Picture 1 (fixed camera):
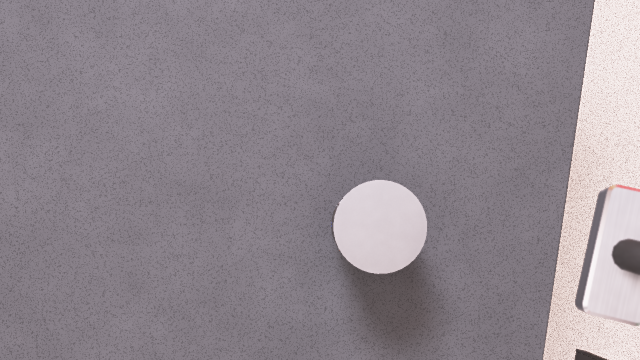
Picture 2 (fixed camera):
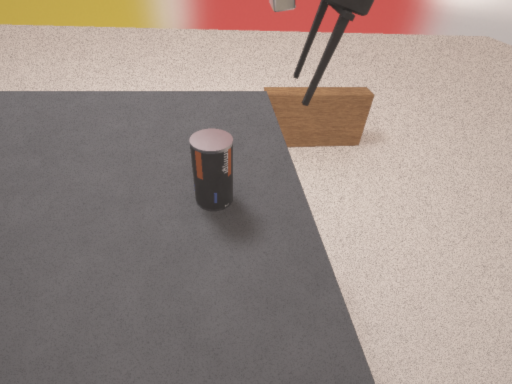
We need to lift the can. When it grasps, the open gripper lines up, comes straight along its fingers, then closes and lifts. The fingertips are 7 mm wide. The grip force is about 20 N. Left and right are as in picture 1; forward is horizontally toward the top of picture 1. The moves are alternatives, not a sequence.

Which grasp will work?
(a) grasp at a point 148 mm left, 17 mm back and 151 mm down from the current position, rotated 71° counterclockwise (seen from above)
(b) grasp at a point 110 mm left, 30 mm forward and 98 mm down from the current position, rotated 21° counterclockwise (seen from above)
(b)

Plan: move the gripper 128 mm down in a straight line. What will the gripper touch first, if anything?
Nothing

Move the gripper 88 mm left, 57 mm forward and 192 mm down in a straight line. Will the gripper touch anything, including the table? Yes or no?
Yes

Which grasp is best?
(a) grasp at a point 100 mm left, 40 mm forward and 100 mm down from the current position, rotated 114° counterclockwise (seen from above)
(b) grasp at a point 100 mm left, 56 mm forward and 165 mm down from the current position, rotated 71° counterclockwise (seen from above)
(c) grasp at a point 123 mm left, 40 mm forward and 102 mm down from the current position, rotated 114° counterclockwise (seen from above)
(c)

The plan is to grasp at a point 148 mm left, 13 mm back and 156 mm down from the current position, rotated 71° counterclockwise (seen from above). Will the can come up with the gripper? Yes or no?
No

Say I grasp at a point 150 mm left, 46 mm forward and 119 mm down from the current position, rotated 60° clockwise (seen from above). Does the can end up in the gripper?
No

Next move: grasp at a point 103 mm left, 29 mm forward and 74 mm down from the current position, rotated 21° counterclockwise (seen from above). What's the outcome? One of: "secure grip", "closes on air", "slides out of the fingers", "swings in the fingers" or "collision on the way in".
closes on air

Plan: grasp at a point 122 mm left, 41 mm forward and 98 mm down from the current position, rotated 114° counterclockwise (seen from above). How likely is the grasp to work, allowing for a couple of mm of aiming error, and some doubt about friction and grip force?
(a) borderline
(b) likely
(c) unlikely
b
